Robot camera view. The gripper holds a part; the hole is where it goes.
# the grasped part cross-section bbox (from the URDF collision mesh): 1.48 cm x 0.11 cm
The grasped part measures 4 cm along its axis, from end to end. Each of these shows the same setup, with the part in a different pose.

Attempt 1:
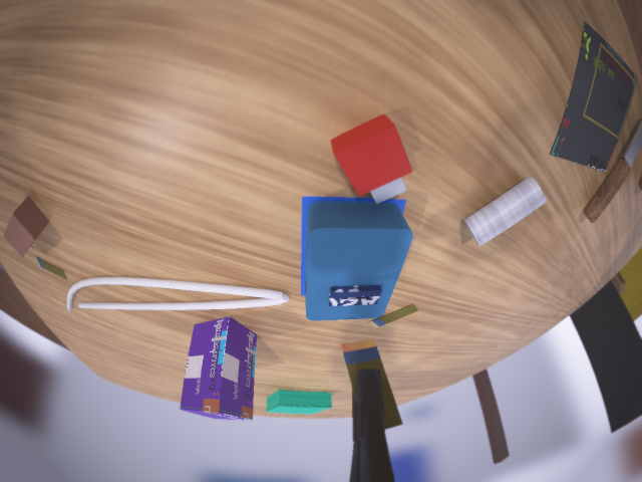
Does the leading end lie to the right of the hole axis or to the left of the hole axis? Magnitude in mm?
2.6 mm left
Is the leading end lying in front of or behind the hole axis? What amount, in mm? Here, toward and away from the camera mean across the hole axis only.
0.6 mm in front
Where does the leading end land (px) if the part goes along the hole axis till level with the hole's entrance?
(350, 298)

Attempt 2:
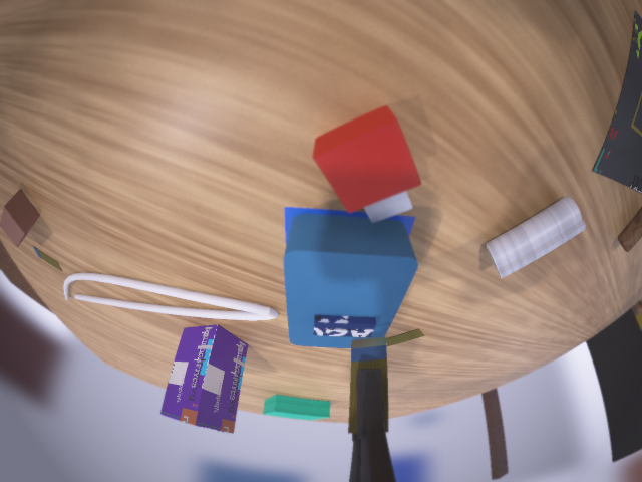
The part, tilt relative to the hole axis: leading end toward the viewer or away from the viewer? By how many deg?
3° toward
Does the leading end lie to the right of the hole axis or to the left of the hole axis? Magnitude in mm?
10.1 mm right
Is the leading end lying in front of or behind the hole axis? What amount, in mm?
5.7 mm behind
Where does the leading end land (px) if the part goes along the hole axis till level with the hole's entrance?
(368, 335)

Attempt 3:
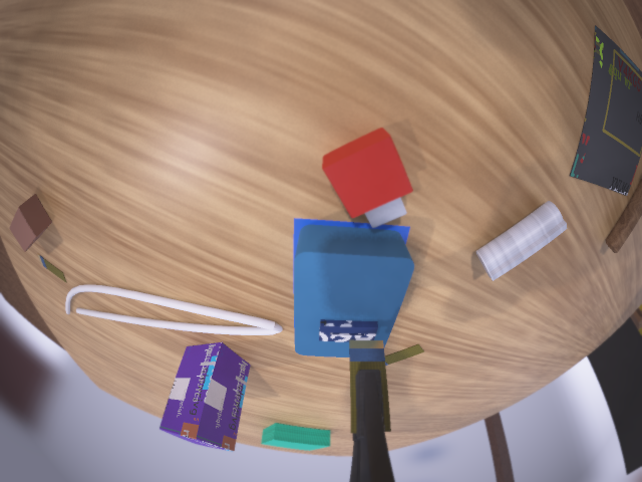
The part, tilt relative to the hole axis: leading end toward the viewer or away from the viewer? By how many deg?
8° toward
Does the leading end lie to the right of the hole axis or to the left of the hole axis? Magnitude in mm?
7.6 mm right
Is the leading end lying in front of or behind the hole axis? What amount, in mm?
1.5 mm behind
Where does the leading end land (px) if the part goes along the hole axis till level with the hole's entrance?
(365, 335)

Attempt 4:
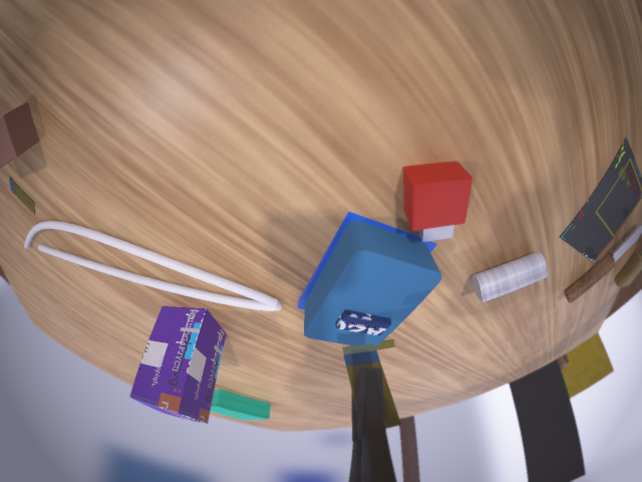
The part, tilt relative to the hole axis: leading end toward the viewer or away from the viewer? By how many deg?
5° away
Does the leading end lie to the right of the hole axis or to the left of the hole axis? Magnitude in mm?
3.9 mm left
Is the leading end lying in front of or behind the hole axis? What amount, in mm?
2.5 mm in front
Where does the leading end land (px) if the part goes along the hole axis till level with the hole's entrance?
(355, 324)

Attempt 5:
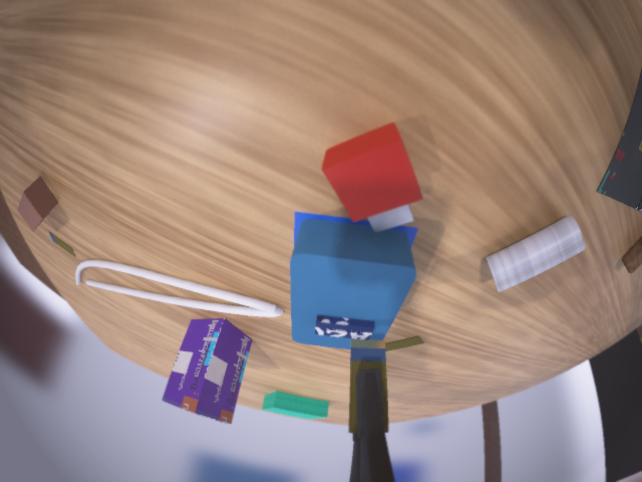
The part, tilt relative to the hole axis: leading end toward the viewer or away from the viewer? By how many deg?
2° toward
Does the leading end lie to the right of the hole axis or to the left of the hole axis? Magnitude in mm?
10.5 mm right
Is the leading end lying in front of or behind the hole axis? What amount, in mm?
1.4 mm behind
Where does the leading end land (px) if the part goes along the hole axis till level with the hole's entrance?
(367, 333)

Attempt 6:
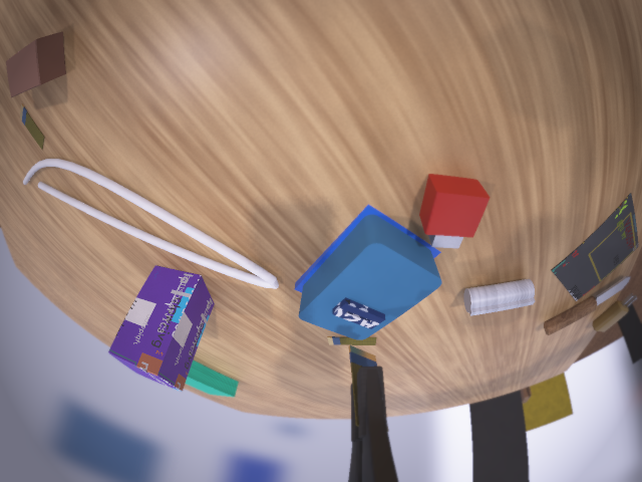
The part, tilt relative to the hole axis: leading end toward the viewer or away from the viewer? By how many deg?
16° away
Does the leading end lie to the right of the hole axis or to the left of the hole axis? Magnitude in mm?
0.8 mm right
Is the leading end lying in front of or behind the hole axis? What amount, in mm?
1.6 mm behind
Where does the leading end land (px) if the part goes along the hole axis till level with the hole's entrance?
(361, 319)

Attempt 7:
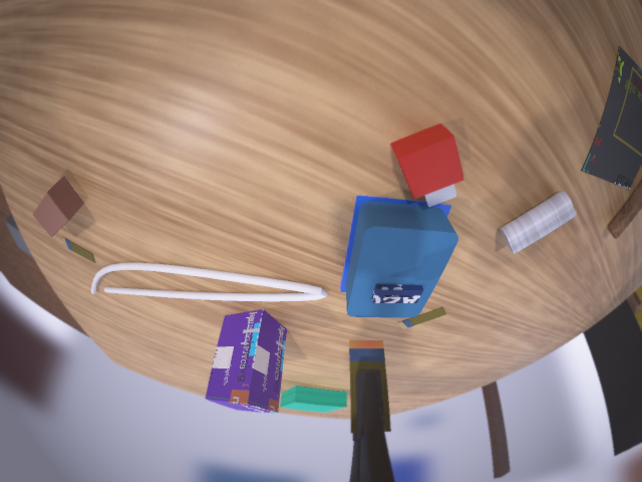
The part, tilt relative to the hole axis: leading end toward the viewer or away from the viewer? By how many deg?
1° toward
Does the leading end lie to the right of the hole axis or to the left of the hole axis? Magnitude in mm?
17.8 mm left
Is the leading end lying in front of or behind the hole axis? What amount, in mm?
6.9 mm in front
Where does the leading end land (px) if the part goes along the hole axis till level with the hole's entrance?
(361, 294)

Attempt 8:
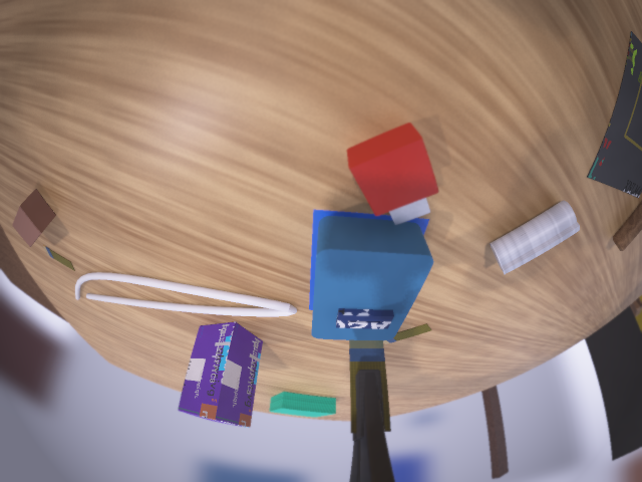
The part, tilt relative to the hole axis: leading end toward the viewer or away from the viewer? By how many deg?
0°
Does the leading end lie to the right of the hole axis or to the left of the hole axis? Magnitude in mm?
0.0 mm
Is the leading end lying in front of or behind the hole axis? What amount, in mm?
0.0 mm
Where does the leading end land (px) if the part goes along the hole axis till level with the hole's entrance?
(364, 322)
